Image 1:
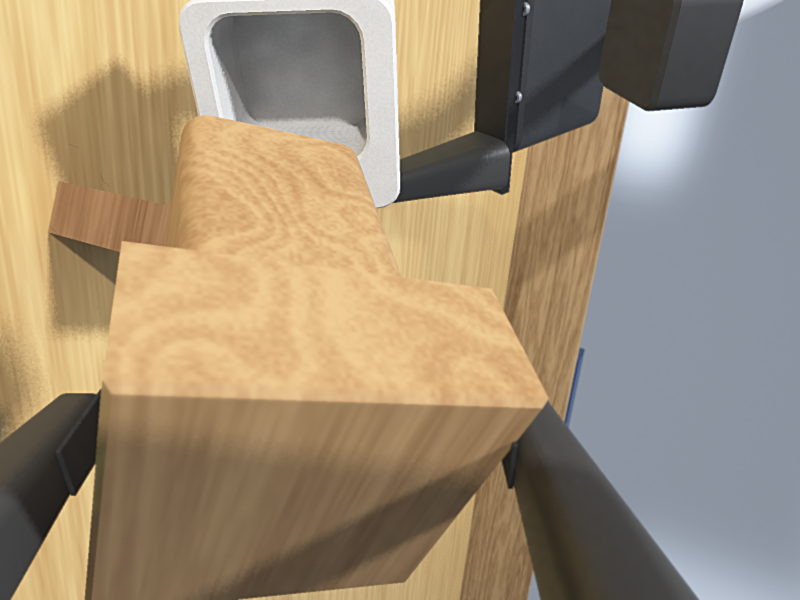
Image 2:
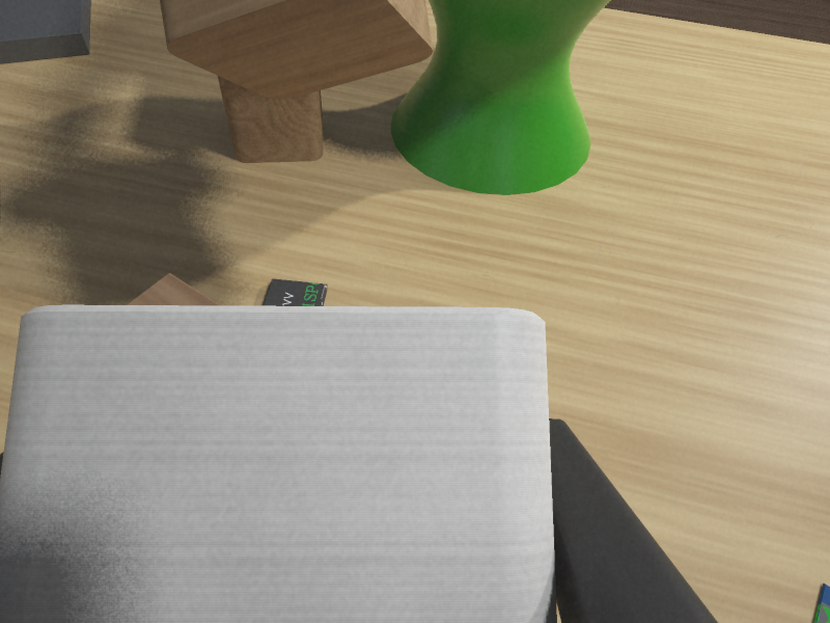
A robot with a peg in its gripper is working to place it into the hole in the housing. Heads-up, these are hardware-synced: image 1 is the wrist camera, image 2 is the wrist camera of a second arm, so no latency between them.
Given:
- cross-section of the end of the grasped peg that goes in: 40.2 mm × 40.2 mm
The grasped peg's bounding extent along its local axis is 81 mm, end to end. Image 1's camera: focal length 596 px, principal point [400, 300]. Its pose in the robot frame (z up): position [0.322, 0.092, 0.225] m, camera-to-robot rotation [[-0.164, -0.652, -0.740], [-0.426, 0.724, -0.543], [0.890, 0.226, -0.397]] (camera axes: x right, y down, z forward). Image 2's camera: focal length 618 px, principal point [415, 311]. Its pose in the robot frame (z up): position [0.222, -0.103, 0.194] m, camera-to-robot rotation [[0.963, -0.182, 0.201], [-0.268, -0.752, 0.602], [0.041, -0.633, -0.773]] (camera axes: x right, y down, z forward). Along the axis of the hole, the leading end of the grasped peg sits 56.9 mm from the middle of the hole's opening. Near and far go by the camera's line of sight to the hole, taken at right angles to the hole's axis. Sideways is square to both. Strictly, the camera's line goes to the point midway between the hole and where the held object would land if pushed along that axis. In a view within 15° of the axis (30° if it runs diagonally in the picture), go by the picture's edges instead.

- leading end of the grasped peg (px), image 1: [261, 204]
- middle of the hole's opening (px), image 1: [291, 94]
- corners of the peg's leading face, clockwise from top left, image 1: [185, 109], [364, 149], [318, 276], [163, 258]
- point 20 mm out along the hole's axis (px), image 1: [281, 115]
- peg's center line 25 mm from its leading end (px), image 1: [270, 271]
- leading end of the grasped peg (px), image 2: [310, 52]
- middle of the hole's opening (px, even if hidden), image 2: [353, 343]
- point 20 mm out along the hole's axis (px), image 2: [355, 233]
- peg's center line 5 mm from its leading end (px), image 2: [306, 26]
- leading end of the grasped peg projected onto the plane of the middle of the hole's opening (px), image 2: [299, 344]
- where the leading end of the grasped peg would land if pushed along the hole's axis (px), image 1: [291, 124]
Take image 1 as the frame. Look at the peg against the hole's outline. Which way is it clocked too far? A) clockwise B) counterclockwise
A
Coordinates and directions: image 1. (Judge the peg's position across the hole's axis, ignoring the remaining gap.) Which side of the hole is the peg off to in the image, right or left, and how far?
Right, 3.5 mm
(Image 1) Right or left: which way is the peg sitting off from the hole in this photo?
right
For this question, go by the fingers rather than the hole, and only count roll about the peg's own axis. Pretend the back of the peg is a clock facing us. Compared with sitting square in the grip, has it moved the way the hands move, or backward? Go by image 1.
It has moved the way the hands move, 21°.
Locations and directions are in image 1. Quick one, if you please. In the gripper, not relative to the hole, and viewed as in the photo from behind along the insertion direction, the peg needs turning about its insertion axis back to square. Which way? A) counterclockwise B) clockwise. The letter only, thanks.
A
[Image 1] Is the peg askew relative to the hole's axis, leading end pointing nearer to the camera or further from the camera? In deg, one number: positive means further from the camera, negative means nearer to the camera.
-2
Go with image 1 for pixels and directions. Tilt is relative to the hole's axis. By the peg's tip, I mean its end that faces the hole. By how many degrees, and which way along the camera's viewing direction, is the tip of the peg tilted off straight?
2° toward the camera
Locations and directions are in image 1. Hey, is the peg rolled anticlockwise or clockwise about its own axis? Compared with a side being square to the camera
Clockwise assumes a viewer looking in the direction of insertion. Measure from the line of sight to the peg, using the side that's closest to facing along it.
clockwise
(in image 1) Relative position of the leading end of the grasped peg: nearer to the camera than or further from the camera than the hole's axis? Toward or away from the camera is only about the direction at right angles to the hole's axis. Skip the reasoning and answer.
further
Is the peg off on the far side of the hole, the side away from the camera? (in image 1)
Yes
